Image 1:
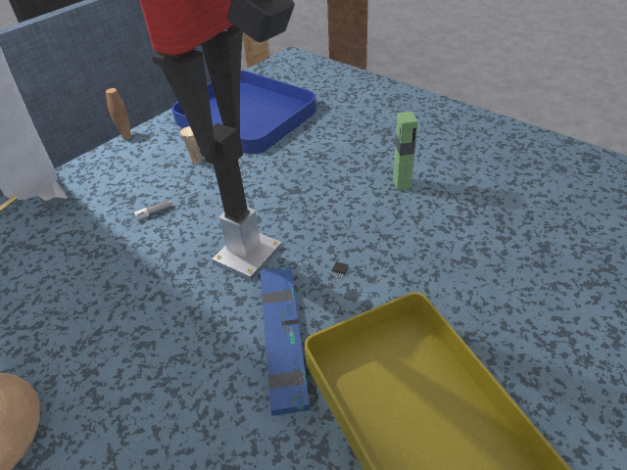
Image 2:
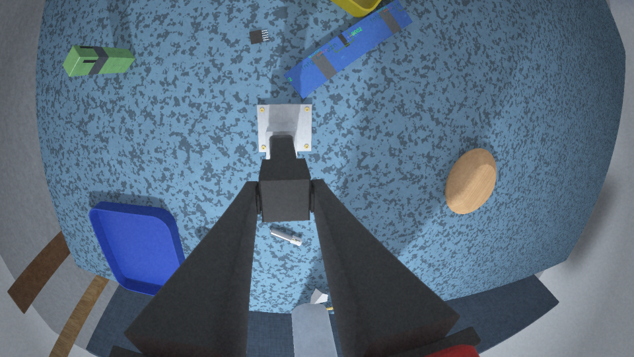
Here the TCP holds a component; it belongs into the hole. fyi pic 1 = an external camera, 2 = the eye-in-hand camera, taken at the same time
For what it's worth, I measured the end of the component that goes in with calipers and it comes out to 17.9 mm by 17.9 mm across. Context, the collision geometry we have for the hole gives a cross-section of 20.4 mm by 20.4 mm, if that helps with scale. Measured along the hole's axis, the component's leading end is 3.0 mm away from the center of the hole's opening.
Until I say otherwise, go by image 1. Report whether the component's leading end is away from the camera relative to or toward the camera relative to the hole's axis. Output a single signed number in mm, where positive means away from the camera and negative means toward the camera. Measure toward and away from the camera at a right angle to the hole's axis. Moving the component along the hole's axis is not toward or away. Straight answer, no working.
-0.9
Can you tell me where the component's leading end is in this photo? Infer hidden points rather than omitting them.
[236, 212]
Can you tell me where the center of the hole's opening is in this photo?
[237, 213]
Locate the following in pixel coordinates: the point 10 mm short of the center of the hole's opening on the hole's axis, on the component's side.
[235, 206]
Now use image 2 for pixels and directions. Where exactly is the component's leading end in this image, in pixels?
[282, 147]
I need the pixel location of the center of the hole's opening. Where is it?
[281, 146]
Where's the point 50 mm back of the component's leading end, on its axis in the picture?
[283, 167]
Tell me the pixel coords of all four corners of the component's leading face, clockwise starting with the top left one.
[272, 138], [291, 138], [291, 156], [273, 156]
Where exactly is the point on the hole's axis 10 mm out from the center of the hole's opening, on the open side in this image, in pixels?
[281, 149]
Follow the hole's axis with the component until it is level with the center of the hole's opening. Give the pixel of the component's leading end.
[282, 146]
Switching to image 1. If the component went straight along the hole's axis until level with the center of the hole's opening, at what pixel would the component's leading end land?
[236, 214]
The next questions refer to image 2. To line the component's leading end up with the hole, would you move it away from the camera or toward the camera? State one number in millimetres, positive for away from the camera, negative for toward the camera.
0.2
